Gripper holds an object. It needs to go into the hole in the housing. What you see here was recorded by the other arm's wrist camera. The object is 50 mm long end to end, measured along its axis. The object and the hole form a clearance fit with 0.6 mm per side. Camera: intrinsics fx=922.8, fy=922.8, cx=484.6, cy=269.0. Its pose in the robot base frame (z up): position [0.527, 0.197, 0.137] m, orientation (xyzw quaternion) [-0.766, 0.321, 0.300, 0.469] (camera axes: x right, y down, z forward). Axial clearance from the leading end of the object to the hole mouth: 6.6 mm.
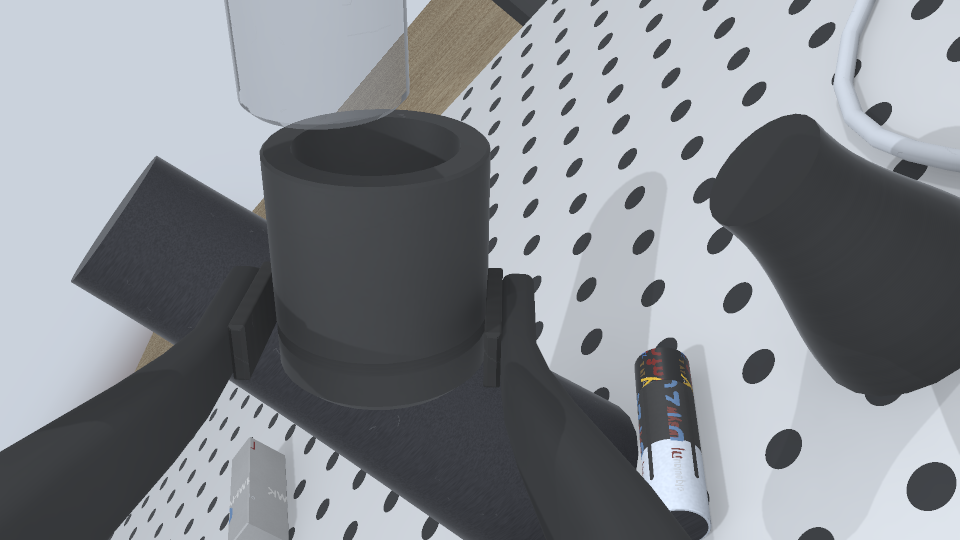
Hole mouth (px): (376, 144)
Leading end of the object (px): (325, 99)
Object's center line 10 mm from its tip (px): (318, 14)
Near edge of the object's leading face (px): (325, 129)
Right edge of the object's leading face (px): (401, 96)
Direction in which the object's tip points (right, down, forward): [-0.01, 0.85, 0.53]
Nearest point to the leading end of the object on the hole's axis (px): (374, 92)
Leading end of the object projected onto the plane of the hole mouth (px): (328, 152)
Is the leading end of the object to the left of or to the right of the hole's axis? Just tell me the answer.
Left
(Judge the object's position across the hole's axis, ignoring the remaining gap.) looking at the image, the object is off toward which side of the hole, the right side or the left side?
the left side
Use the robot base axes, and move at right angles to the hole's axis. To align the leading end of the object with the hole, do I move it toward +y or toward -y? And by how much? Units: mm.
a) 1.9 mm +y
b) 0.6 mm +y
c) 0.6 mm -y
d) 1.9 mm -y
a
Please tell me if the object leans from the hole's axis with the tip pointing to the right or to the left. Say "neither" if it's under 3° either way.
neither
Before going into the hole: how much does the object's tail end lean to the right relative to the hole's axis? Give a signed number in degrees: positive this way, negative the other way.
-1
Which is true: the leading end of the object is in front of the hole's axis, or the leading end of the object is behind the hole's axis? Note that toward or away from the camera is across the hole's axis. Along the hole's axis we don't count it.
In front
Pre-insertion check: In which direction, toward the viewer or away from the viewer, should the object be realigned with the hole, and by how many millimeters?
Away from the viewer, 2.3 mm
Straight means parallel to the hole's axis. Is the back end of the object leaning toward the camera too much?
Yes
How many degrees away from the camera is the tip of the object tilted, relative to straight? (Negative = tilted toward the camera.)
4°
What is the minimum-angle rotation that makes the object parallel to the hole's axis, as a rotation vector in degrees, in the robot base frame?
[-2, 1, 3]
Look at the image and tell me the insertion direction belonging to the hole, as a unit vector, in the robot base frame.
[-0.77, 0.12, -0.63]
